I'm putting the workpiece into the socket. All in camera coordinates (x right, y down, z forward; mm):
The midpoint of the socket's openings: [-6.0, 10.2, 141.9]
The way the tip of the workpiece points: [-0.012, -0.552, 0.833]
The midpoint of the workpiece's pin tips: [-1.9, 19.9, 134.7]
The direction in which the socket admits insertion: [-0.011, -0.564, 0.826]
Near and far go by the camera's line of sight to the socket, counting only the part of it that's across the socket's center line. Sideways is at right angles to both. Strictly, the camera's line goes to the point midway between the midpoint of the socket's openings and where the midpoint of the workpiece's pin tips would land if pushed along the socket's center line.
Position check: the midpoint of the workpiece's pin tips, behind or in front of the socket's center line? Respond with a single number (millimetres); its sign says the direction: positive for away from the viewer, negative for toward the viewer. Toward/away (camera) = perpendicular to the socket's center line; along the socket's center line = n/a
+3.8

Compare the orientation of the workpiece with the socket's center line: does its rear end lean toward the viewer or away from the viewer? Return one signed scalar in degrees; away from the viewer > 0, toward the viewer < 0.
-1

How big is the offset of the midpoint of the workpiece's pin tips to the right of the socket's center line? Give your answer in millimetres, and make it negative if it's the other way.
+4.1
